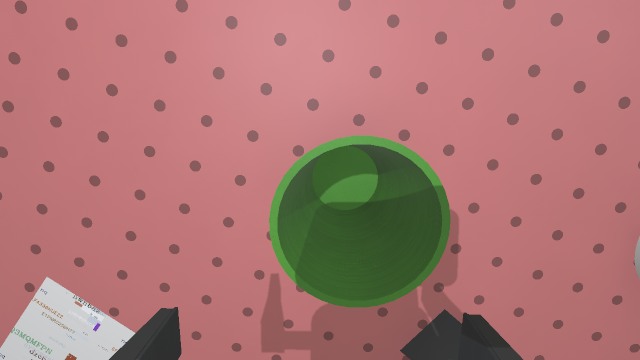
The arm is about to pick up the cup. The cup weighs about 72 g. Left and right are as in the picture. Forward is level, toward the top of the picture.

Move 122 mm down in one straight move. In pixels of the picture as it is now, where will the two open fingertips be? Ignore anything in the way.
(258, 209) and (385, 211)

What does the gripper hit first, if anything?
The cup
